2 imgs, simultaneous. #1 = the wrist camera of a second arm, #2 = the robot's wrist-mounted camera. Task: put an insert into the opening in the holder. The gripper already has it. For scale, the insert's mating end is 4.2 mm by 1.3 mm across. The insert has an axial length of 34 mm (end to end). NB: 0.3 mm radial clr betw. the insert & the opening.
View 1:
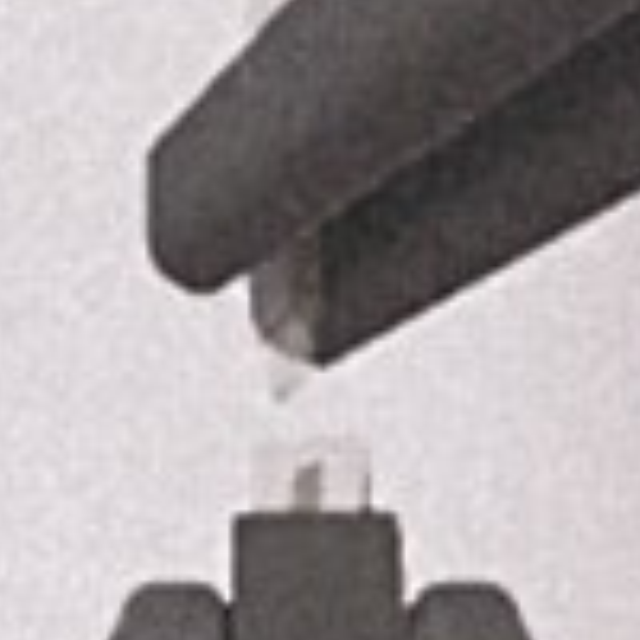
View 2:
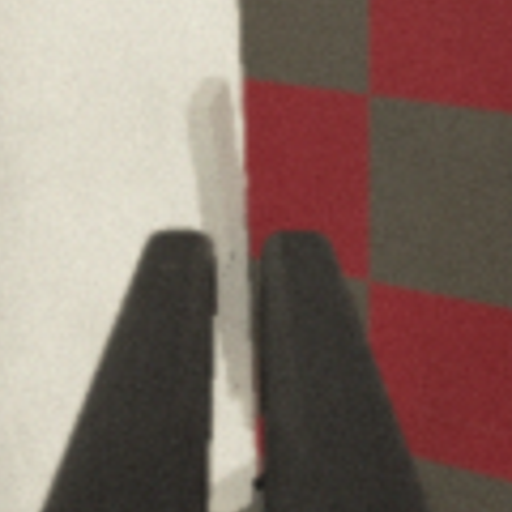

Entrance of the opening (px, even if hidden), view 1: (306, 483)
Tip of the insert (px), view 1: (288, 390)
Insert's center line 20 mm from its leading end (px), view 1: (280, 135)
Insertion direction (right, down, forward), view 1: [0.05, 0.87, -0.50]
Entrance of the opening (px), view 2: (268, 477)
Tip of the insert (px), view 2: (254, 417)
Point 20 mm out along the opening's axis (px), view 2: (265, 294)
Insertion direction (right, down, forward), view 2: [0.03, 0.89, 0.46]
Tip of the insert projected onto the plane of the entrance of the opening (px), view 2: (255, 477)
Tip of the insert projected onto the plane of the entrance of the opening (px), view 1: (293, 475)
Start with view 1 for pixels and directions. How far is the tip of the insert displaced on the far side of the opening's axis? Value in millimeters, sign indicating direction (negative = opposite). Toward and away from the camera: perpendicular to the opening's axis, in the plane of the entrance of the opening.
-1.0
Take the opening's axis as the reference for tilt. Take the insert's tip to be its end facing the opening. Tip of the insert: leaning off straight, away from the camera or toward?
Away
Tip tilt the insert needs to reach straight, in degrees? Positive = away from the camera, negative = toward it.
-8.7°
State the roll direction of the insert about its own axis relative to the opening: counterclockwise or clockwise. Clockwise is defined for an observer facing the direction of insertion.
Counterclockwise
